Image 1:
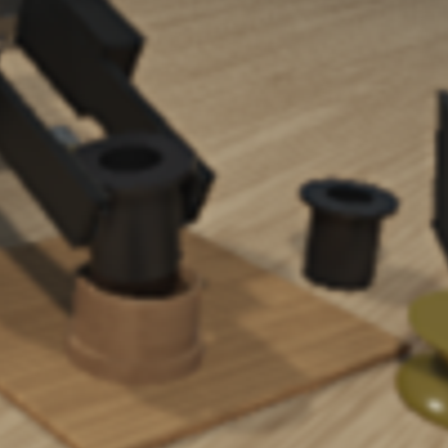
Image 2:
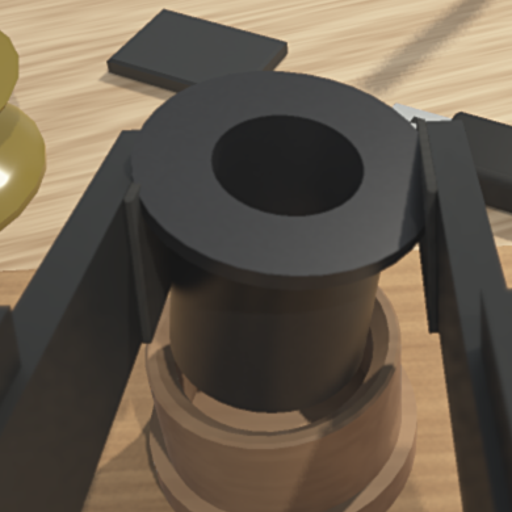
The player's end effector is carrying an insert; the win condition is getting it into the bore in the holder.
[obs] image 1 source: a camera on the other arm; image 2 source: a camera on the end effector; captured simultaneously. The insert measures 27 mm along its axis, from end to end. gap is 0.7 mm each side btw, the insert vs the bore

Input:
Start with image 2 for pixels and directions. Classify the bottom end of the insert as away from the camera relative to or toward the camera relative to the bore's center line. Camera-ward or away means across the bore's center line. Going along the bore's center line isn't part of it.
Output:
Toward
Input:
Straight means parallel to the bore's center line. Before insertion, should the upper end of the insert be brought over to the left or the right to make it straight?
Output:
left
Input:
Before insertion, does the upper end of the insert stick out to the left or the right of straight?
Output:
right
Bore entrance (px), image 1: (139, 275)
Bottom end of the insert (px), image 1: (135, 258)
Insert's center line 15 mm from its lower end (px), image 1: (132, 204)
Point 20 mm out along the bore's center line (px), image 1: (146, 200)
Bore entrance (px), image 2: (273, 338)
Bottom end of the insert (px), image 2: (268, 333)
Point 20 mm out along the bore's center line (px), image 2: (257, 223)
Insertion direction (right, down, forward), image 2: [0.00, 0.72, 0.69]
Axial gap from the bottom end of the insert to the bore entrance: 3.8 mm
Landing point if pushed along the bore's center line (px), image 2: (271, 352)
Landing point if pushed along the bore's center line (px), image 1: (134, 272)
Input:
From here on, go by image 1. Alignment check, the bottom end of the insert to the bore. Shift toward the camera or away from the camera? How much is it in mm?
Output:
1.8 mm toward
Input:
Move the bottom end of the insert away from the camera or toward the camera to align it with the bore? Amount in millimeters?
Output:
1.8 mm toward
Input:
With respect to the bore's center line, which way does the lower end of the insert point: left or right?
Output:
Right
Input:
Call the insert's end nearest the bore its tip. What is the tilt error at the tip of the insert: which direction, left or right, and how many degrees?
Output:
Right, 7°
